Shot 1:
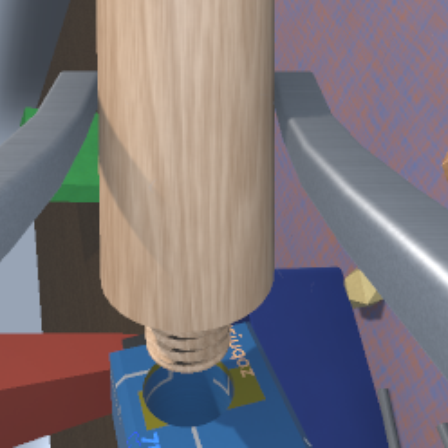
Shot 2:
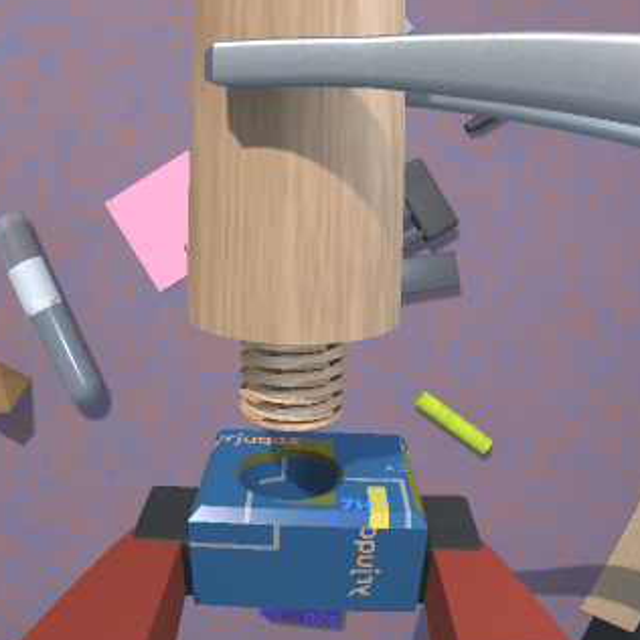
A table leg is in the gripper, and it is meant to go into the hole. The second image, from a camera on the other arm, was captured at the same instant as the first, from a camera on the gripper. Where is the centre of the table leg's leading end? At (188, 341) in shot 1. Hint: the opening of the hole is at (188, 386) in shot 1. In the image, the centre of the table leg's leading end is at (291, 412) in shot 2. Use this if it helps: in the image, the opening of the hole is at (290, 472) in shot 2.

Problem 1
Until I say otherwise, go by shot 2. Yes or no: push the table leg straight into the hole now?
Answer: Yes. It's lined up and straight, so slide it straight in.
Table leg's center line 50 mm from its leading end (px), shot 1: (186, 87)
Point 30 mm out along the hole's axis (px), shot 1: (187, 248)
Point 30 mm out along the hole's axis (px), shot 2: (294, 285)
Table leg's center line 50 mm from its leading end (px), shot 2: (299, 71)
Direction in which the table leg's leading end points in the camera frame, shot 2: [-0.02, 0.91, 0.41]
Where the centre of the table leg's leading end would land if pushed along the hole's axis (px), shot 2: (290, 472)
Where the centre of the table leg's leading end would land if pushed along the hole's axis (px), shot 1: (188, 386)
